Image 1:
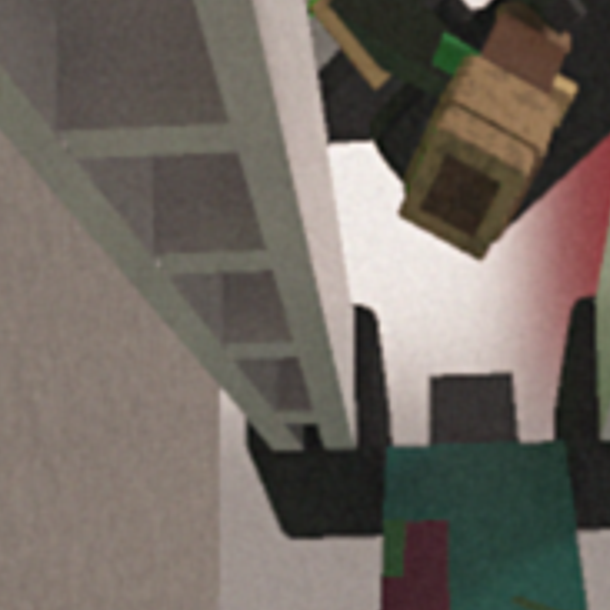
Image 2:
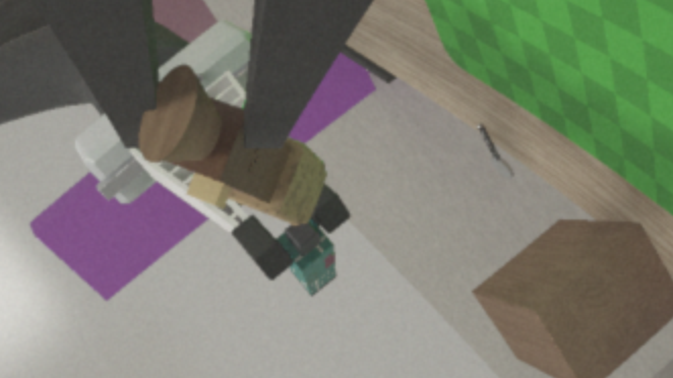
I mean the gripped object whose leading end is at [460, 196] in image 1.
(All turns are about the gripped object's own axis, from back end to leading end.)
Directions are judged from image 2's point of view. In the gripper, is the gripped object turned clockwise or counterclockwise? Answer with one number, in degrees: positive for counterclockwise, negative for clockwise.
-23

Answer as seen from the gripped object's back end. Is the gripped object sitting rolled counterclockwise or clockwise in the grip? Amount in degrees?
Clockwise, 23°

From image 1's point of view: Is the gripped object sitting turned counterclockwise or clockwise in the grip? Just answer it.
Counterclockwise

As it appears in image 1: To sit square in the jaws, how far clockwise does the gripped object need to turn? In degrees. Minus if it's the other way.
23
